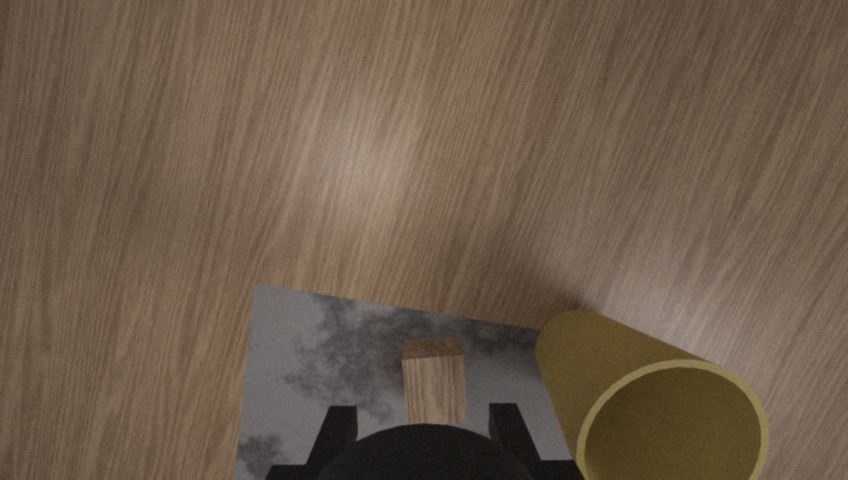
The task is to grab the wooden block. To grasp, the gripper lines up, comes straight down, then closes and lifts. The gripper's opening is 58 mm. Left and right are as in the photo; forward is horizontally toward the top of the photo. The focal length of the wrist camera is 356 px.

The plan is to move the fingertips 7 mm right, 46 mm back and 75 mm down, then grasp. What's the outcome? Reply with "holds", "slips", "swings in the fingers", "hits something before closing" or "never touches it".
holds
